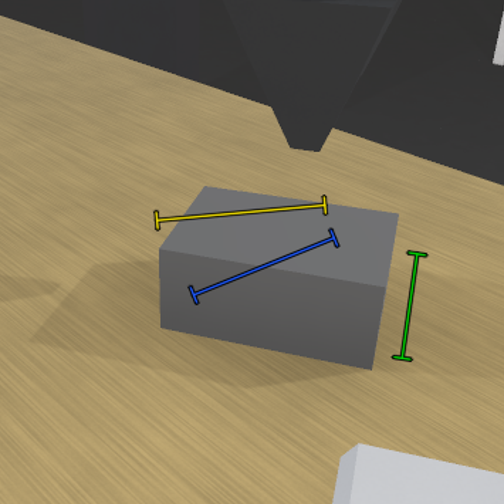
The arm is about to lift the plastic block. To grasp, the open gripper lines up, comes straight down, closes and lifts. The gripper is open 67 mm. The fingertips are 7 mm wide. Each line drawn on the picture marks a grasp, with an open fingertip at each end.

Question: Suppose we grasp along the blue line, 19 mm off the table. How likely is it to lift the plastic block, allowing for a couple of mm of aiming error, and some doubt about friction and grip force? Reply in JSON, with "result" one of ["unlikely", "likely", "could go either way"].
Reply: {"result": "unlikely"}
